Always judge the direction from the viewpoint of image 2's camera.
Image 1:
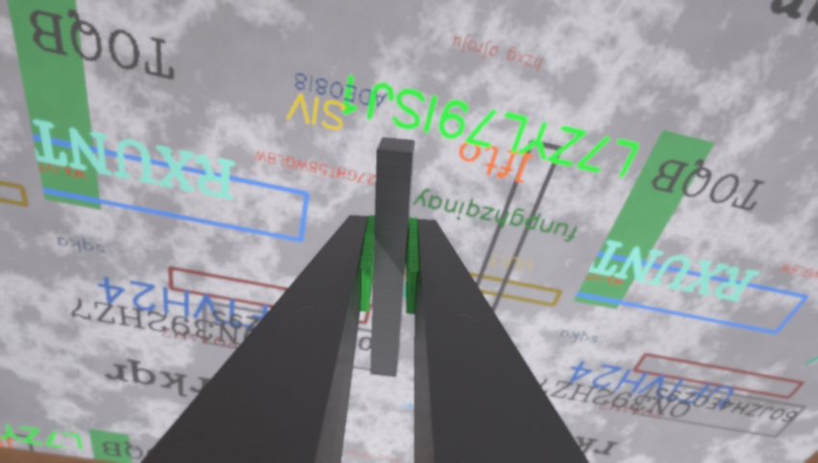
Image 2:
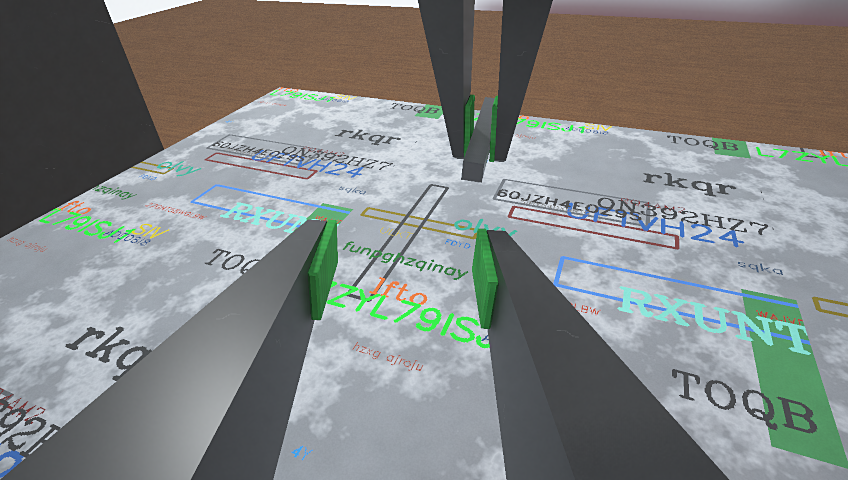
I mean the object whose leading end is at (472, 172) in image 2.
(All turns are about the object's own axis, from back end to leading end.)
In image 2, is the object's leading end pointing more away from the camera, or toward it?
toward

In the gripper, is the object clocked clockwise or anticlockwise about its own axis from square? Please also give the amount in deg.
clockwise, 5°
